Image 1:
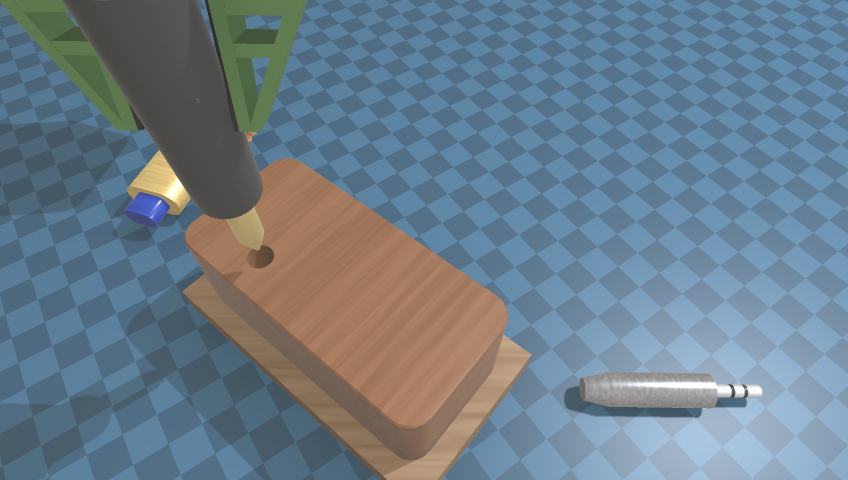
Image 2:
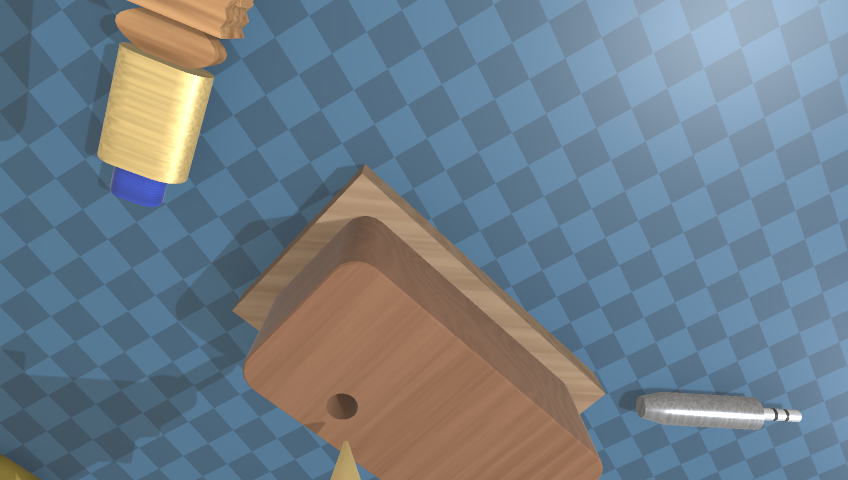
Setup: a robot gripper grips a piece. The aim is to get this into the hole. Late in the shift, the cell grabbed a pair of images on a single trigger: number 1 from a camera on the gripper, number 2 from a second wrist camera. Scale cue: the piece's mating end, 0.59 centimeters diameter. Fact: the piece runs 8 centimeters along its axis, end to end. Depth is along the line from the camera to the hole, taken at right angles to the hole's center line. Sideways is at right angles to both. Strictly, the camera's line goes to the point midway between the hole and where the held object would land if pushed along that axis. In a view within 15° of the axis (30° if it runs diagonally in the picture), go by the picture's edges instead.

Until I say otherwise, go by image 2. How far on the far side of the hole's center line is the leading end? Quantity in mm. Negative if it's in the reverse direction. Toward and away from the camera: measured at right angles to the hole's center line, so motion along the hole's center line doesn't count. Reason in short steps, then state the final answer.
Image 2: leading end at (345, 442), hole at (342, 406)
Image 1: leading end at (257, 248), hole at (260, 256)
Let g be the gap along the axis, d the offset away from image 2's camera, and s the offset to the right in image 2
s ≈ 1.9 mm
In image 2 it looks 6.6 mm out along the axis: 0.62 g + 0.78 d - 0.01 s = 6.6
In image 1 it looks 2.0 mm out along the axis: 0.6 g - 0.66 d - 0.45 s = 2.0
Solving: g = 7.5 mm, d = 2.5 mm
So: 2.5
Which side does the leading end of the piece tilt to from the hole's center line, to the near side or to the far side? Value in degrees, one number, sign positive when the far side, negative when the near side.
-12
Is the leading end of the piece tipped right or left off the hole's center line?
left
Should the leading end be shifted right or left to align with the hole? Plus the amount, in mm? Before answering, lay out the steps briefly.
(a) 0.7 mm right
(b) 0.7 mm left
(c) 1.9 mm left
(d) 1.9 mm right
Leading end at (345, 442), hole at (342, 406)
Gap along the axis ≈ 7.5 mm
Pushed straight in, it lands at (349, 417)
Its miss has a component of 9.0 px right
Scale that way ≈ 4.74 px/mm
Offset = 9.0 / 4.74 = 1.9 mm
So: c
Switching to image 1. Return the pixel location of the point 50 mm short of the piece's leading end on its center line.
(194, 121)
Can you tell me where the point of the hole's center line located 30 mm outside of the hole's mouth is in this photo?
(223, 174)
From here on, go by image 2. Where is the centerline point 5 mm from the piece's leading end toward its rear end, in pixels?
(345, 464)
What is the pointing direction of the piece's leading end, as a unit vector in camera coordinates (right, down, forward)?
[-0.11, -0.55, 0.83]
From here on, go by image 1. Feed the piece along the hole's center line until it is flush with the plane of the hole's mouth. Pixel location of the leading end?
(265, 266)
